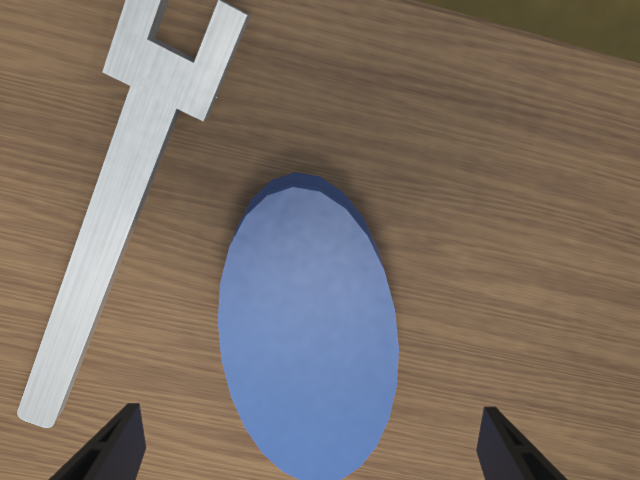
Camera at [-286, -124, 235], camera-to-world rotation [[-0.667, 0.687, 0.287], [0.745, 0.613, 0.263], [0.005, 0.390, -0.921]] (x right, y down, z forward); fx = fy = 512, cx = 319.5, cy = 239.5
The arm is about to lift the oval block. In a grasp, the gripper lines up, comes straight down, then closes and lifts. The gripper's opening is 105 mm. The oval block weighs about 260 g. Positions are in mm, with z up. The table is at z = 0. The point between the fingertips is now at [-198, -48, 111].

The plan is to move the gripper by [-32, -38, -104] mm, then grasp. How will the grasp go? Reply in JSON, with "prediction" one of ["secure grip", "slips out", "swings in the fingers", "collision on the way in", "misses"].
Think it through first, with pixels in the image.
Open fingertips: [183, 179] and [411, 182]
Their height above the table: 7 mm
Way in: clear.
The fingers overlap it by 17 mm from their tips.
They meet a corner or a slope.
That's too steep for friction to hold.
Answer: {"prediction": "slips out"}

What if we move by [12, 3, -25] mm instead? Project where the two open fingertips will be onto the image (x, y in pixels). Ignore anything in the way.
[153, 398] and [440, 401]

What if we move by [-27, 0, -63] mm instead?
[228, 276] and [485, 279]
